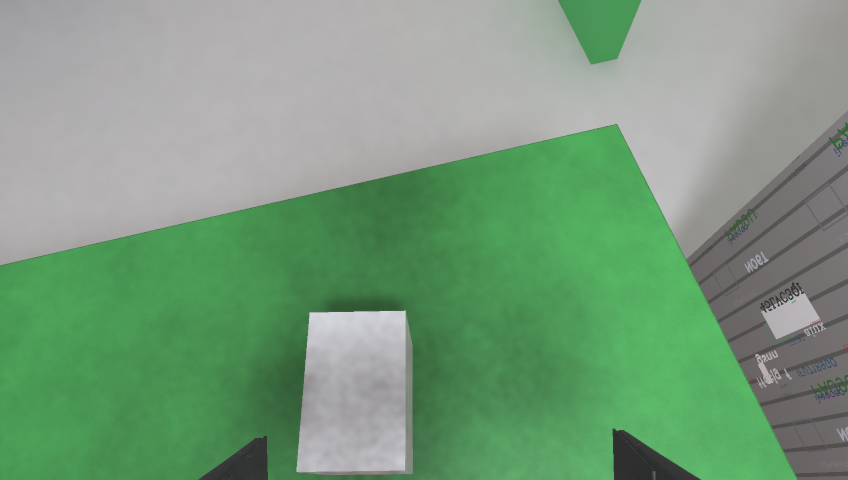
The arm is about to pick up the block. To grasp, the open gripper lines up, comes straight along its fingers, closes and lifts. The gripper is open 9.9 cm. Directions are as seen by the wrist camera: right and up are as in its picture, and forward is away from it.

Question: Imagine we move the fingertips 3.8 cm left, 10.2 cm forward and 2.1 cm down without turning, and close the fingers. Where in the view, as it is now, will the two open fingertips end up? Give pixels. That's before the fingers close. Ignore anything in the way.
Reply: [252, 417] and [458, 412]

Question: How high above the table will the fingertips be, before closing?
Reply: 7.8 cm

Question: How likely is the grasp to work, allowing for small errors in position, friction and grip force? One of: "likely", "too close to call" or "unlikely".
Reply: too close to call

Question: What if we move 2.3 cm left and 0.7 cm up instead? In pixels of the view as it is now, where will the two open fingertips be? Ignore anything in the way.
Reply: [188, 439] and [532, 432]

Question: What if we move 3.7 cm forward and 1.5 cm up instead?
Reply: [298, 379] and [575, 372]

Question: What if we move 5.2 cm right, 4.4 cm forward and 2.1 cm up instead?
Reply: [442, 358] and [711, 352]

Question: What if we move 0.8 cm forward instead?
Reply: [275, 453] and [603, 447]

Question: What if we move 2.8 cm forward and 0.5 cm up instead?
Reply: [291, 414] and [583, 408]
